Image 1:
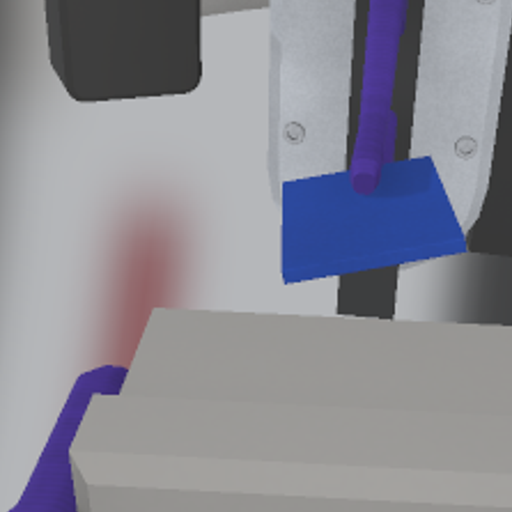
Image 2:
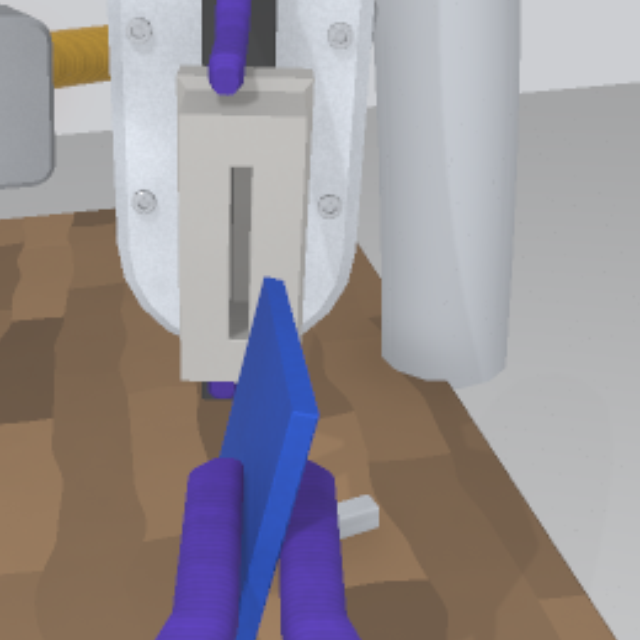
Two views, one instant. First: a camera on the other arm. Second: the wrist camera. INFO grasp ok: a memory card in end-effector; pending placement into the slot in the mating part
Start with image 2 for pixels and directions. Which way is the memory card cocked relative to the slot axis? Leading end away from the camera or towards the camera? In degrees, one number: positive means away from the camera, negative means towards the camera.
5
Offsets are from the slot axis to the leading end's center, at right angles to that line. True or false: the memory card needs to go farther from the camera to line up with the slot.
False
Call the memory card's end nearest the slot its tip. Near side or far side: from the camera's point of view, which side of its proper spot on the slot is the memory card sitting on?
Far side
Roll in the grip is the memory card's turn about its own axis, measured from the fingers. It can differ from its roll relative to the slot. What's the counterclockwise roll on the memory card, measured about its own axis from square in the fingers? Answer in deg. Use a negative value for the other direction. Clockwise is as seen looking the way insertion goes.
-13
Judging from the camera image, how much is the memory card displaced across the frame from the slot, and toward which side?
1.8 mm toward the right
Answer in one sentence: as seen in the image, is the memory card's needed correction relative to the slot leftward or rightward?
Its needed correction is leftward.
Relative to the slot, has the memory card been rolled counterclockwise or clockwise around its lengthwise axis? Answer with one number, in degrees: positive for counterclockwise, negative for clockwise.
-12
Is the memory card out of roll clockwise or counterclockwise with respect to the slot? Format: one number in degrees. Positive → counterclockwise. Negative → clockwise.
-12
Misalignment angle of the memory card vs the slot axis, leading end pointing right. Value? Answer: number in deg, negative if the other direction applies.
-4
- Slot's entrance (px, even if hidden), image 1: [345, 383]
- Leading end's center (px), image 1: [374, 262]
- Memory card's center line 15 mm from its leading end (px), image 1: [365, 216]
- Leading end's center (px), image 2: [247, 380]
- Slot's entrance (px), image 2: [239, 257]
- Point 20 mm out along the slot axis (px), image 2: [235, 323]
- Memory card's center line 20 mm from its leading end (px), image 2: [259, 472]
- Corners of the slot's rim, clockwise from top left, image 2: [231, 167], [251, 168], [247, 340], [228, 339]
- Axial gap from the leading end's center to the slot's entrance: 28.0 mm
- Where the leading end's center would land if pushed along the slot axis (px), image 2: [252, 278]
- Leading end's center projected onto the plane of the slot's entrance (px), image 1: [373, 398]
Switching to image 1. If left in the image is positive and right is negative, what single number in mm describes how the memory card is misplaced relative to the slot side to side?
-2.9 mm
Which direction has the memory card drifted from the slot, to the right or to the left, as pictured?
It has drifted to the right.
